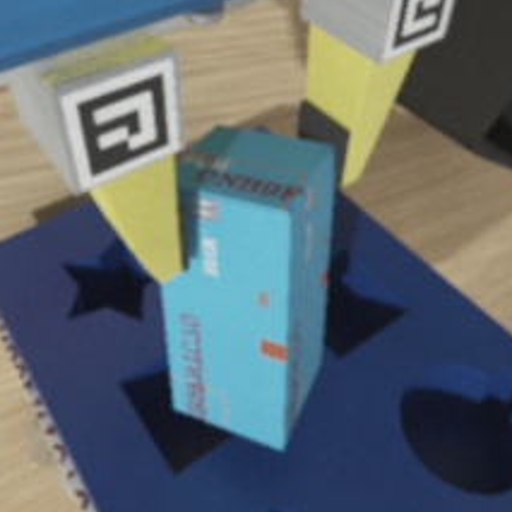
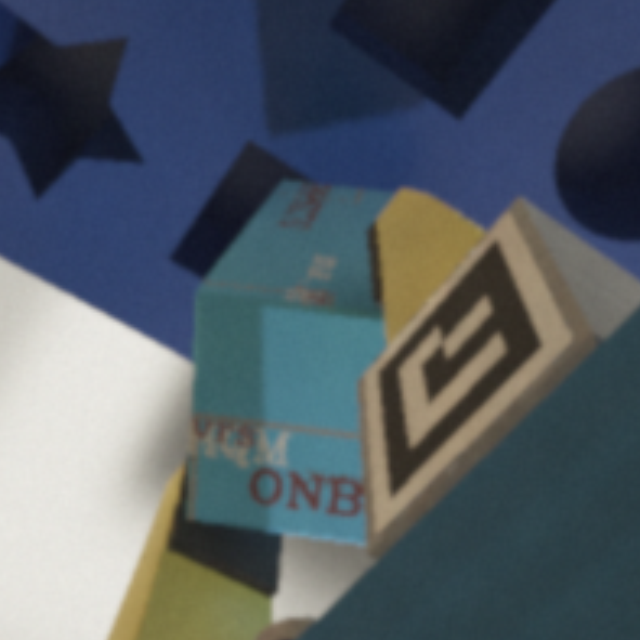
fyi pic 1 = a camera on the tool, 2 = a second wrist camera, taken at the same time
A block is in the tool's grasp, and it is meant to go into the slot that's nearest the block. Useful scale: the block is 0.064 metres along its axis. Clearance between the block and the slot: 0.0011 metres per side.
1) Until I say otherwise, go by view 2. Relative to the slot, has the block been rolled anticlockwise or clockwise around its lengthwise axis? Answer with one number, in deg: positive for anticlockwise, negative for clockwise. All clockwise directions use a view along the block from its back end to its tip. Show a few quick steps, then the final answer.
Across its tip, its midline runs from [281, 255] to [426, 272]
Matched to the slot, that would run from [294, 221] to [412, 305]
So it's rolled about 30° anticlockwise
Answer: 30

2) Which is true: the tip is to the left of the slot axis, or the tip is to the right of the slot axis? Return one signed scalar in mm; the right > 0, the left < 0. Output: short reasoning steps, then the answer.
Tip at [353, 263], slot at [272, 242]
Gap along the axis ≈ 12.1 mm
Pushed straight in, it lands at [351, 235]
Its miss has a component of 78.8 px to the right
Scale that way ≈ 5.21 px/mm
Offset = 78.8 / 5.21 = 15.1 mm
Answer: 15.1

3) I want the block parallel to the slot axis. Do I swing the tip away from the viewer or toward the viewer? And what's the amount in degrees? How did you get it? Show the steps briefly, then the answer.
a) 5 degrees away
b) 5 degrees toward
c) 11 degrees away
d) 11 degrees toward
If it were straight, the block would be seen about 27° from end-on
It's seen about 16° from end-on
Its back end leans 27 - 16 = 11° toward the viewer, so its tip points away from the viewer
Answer: d

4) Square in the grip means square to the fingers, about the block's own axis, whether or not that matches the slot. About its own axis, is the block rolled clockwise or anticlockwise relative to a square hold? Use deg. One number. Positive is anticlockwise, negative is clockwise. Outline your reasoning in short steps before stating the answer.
Across its tip, its midline runs from [281, 255] to [426, 272]
Square in the fingers, that would run from [294, 220] to [411, 306]
So it's rolled about 31° anticlockwise
Answer: 31

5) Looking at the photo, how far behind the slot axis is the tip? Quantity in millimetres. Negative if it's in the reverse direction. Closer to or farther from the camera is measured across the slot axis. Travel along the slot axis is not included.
-1.9

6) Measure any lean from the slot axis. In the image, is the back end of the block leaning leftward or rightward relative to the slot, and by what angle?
Leftward, 6°
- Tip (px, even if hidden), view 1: [250, 386]
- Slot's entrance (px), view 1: [193, 395]
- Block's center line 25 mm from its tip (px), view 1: [249, 310]
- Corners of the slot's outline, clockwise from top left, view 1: [117, 382], [209, 328], [271, 408], [174, 476]
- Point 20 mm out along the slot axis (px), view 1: [190, 355]
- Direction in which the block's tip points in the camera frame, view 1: [0.02, 0.86, 0.50]
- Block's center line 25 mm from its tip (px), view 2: [343, 309]
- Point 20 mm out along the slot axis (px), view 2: [266, 292]
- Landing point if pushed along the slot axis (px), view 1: [249, 409]

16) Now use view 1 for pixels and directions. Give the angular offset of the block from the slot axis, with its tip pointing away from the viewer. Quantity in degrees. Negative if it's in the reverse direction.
-12

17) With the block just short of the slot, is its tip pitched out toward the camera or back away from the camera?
Out toward the camera
